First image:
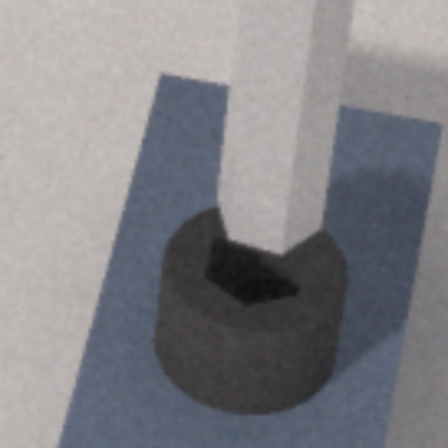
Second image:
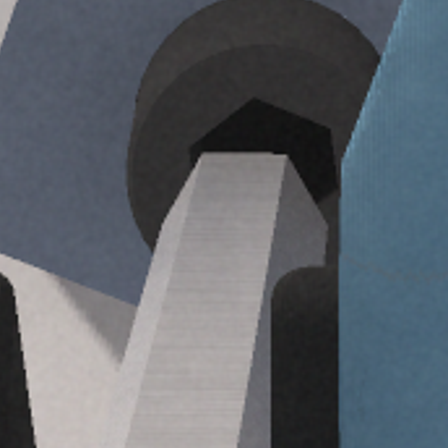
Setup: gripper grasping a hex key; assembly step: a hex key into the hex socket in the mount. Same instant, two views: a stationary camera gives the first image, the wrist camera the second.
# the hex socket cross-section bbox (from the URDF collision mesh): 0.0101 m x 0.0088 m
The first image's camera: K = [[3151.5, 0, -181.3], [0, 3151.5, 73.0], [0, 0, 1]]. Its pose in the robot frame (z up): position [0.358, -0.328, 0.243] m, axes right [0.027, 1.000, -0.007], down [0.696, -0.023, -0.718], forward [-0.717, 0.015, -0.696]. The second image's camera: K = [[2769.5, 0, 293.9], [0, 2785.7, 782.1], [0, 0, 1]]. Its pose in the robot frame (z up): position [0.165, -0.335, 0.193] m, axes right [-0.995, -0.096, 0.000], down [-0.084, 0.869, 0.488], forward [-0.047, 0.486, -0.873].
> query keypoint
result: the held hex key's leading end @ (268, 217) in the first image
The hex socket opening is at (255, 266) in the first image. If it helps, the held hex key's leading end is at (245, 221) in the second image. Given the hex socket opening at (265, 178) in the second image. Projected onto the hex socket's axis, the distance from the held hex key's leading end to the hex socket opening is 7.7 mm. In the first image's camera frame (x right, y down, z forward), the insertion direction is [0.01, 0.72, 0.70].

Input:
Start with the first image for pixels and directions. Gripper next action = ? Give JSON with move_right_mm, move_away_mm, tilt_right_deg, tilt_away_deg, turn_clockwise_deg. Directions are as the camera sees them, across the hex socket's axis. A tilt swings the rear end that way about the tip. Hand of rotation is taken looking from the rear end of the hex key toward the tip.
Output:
{"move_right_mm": -0.6, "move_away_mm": 0.9, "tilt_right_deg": 0, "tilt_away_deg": 3, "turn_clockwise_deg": 22}
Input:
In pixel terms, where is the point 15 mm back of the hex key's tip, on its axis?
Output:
(282, 105)
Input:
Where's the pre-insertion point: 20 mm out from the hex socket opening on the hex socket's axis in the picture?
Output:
(275, 113)
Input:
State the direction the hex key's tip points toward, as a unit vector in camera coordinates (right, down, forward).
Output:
[0.02, 0.68, 0.73]
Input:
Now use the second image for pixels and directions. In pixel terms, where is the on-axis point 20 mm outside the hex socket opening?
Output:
(261, 287)
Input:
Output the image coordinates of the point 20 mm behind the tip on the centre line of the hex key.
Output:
(223, 334)
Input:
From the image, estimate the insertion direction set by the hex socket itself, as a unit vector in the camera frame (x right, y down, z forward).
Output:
[0.00, -0.49, 0.87]
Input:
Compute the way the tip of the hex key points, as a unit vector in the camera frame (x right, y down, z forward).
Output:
[0.04, -0.47, 0.88]
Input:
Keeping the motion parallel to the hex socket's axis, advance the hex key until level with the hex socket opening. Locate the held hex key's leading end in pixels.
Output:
(247, 182)
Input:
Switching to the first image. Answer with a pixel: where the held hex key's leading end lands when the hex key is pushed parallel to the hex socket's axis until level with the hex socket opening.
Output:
(260, 274)
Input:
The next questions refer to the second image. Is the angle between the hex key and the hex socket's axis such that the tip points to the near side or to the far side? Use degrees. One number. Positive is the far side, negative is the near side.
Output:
+1
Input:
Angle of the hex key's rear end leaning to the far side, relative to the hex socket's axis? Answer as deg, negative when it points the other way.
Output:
-1
